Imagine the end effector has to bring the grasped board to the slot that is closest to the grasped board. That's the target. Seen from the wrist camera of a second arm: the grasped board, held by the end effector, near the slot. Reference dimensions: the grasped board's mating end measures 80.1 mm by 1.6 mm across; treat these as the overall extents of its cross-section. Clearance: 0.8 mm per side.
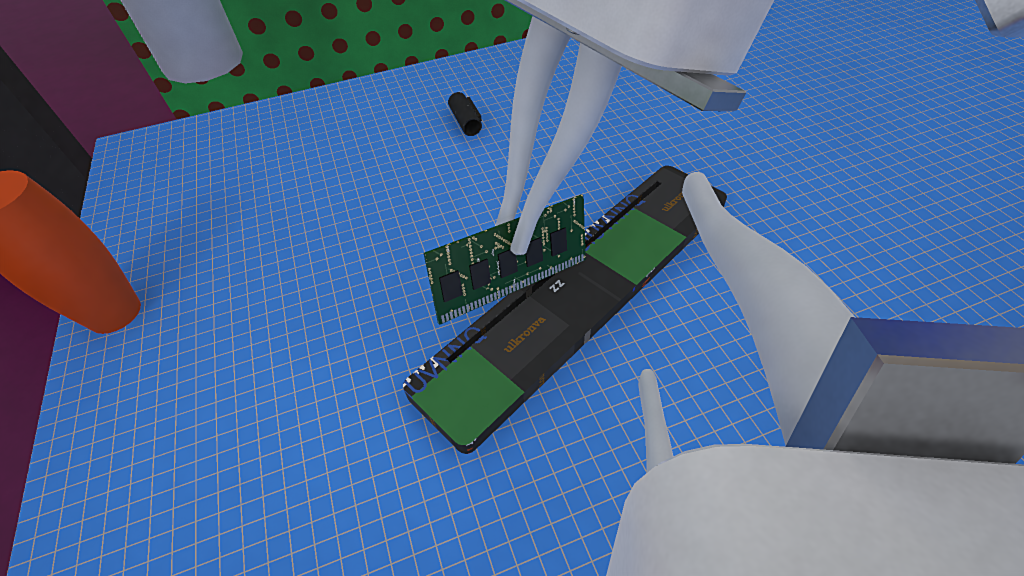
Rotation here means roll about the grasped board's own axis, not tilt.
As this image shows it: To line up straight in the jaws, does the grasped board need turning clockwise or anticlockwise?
anticlockwise
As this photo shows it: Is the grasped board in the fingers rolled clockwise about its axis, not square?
yes
